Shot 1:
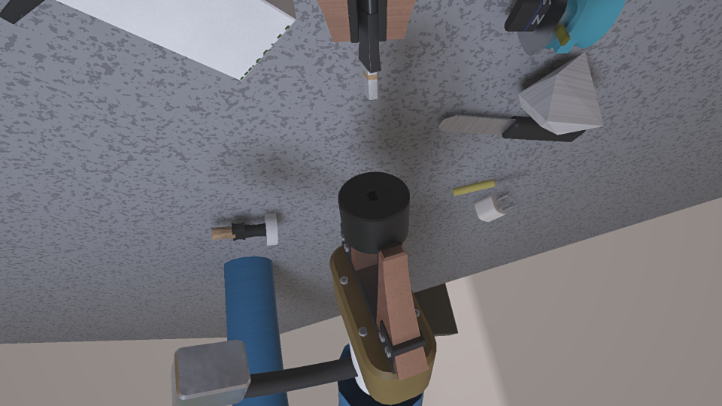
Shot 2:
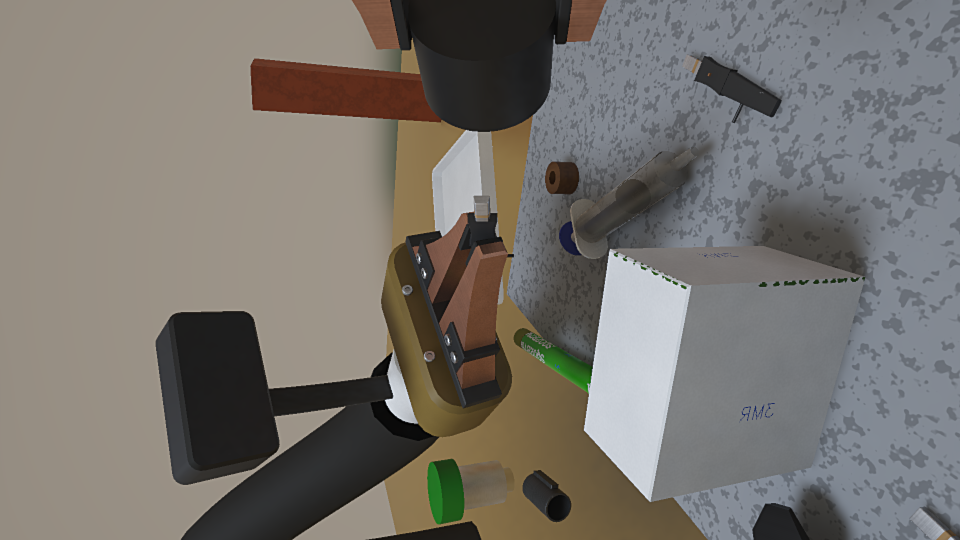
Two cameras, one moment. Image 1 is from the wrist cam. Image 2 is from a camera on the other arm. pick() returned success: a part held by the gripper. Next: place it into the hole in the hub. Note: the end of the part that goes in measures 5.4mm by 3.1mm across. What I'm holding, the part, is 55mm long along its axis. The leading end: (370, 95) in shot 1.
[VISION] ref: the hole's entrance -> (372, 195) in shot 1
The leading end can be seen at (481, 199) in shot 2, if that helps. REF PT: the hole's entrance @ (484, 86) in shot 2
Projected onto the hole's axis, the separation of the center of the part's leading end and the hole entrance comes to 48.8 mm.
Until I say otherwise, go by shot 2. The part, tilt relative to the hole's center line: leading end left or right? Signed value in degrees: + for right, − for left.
+2

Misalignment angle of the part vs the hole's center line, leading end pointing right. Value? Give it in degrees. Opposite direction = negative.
+2

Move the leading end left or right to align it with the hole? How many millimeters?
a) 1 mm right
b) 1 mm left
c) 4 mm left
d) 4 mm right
d

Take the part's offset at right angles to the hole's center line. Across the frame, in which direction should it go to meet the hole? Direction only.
right

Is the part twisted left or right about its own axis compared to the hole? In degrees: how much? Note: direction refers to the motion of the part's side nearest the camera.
2° left
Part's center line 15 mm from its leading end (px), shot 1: (369, 52)
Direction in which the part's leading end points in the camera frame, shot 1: [0.05, 0.68, 0.73]
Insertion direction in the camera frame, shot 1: [0.06, 0.70, 0.71]
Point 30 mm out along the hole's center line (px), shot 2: (490, 163)
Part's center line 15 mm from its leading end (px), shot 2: (482, 223)
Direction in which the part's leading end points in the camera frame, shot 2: [-0.03, -0.44, -0.90]
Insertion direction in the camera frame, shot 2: [-0.07, -0.43, -0.90]
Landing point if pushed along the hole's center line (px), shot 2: (468, 87)
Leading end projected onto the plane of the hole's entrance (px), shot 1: (375, 201)

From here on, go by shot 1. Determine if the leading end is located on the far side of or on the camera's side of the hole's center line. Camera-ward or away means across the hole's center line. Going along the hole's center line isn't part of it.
Camera's side
